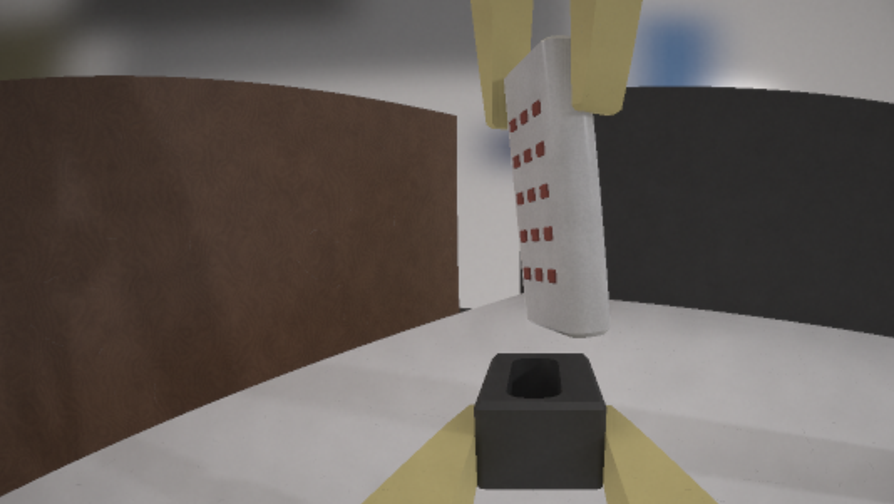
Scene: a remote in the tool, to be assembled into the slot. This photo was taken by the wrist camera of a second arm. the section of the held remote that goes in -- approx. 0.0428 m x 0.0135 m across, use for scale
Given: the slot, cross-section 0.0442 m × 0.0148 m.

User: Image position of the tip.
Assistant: (565, 327)

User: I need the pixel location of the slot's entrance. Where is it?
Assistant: (534, 375)

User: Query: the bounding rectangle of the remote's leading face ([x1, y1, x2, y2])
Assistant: [532, 318, 604, 337]

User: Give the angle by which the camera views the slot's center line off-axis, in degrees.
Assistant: 75

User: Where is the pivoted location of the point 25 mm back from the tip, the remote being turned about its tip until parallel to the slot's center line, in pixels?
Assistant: (566, 245)

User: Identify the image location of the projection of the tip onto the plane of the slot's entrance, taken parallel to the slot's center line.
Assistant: (565, 365)

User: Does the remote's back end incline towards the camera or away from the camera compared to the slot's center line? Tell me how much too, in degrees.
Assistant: 0°

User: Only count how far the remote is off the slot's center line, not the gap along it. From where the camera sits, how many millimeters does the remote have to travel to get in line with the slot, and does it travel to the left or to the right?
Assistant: 9.2 mm, to the left

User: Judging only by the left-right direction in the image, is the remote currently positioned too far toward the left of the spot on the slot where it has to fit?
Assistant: No

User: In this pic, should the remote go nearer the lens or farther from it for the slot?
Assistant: Nearer

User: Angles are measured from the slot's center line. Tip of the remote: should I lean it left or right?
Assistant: Left.

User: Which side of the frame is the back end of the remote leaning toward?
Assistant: Left

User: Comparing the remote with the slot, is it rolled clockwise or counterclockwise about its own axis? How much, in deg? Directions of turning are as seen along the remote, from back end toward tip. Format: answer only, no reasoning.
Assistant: 20° counterclockwise

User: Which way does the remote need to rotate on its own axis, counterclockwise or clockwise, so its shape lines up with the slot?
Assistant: clockwise

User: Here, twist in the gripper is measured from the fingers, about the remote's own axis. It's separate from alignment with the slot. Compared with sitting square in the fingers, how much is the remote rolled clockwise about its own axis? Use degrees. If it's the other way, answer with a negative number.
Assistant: 13
